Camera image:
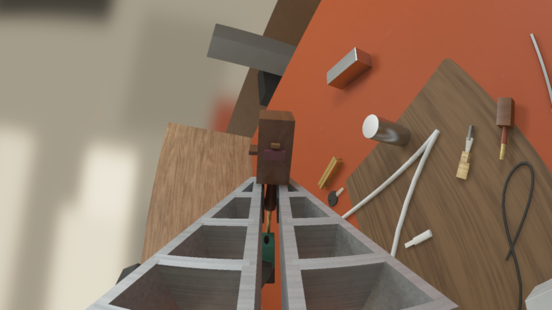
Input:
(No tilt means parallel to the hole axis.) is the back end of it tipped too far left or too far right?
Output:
right
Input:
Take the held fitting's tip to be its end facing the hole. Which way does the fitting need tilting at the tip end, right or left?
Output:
Right
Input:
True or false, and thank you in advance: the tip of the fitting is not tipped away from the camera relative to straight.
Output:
True
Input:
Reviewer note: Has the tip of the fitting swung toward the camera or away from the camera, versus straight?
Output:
The tip has swung 3° toward the camera.
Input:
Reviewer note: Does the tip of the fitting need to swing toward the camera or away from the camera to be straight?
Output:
The tip needs to swing 3° away from the camera.
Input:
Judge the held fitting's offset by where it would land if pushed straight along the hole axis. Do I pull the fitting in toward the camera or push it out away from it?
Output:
Pull it in toward the camera, 5.8 mm.
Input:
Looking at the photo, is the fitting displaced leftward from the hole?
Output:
No
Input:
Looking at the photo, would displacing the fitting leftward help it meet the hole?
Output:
Yes
